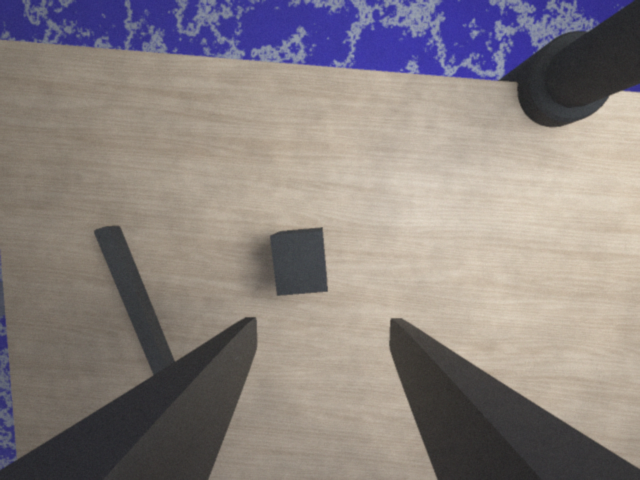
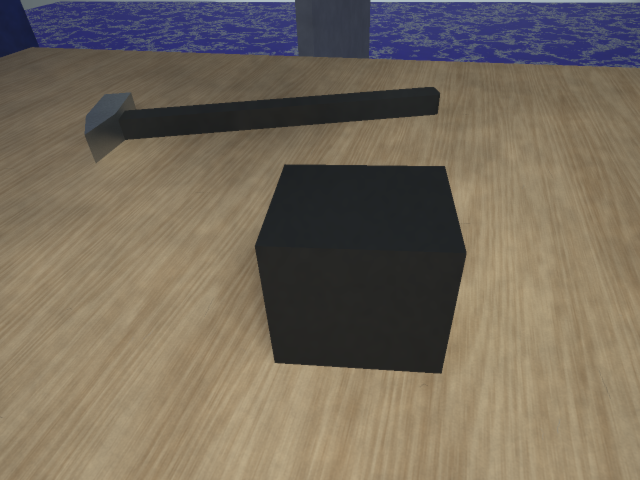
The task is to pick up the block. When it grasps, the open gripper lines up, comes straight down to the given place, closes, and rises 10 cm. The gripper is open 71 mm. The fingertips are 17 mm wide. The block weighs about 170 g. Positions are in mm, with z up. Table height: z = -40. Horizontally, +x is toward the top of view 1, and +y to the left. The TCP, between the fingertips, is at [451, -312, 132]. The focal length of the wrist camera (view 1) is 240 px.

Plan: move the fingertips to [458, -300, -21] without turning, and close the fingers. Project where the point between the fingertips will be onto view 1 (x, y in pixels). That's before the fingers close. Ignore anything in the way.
[312, 261]

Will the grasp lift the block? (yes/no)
no

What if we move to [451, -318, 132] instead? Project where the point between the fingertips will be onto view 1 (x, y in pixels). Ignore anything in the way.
[335, 332]

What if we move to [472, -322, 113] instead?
[340, 284]

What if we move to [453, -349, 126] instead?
[389, 325]

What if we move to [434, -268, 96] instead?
[260, 330]
